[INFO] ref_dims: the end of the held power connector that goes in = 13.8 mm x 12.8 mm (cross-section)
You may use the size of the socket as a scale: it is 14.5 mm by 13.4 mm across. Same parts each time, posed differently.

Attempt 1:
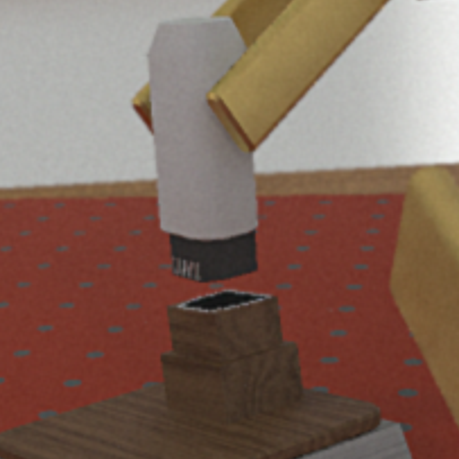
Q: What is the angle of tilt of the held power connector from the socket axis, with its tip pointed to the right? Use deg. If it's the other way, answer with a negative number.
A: -3.7

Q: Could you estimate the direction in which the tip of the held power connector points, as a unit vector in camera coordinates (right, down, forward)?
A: [0.09, 0.96, 0.28]

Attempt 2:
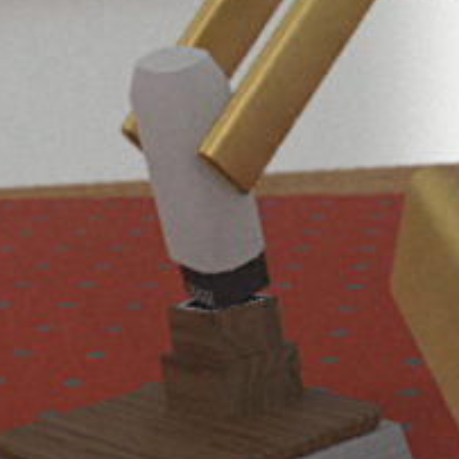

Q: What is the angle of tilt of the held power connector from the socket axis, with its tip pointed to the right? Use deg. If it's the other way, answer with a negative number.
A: 5.0

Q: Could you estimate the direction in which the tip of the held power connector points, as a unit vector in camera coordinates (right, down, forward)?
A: [0.25, 0.85, 0.46]

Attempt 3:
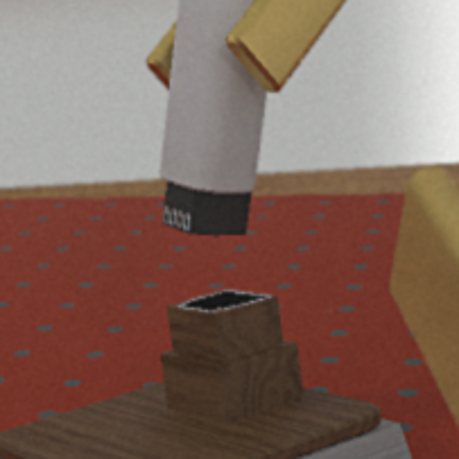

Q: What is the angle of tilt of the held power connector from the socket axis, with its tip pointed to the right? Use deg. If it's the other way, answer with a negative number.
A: -14.4

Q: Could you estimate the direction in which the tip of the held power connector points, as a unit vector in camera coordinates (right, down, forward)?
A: [-0.10, 0.96, 0.24]
